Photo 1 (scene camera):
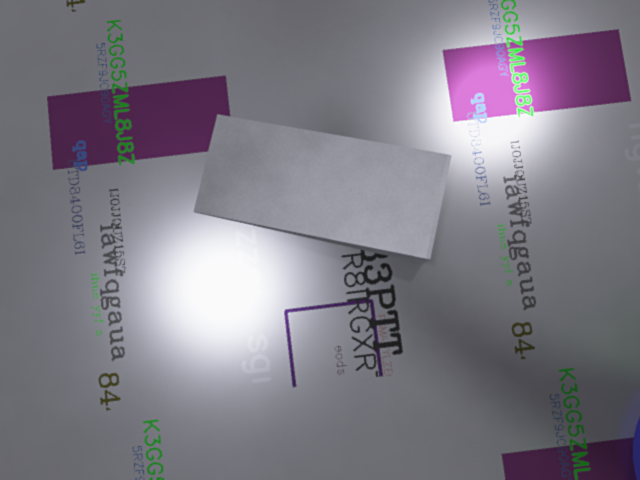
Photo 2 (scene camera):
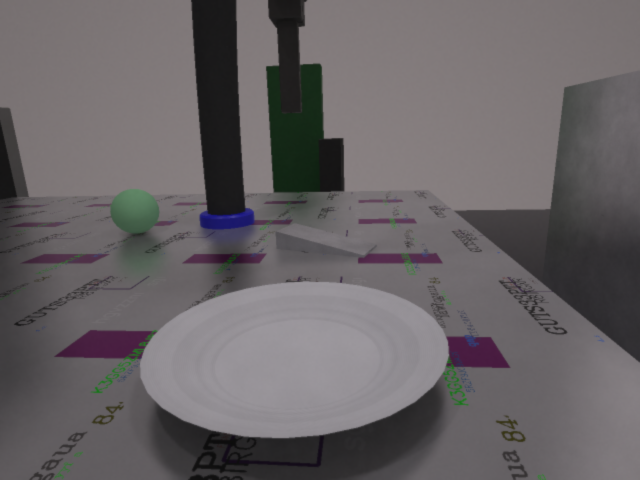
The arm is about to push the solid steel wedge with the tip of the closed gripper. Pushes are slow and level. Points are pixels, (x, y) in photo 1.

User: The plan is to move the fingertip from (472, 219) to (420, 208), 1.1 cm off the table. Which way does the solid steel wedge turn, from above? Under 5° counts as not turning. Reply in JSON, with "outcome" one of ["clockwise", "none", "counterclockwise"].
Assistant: {"outcome": "none"}
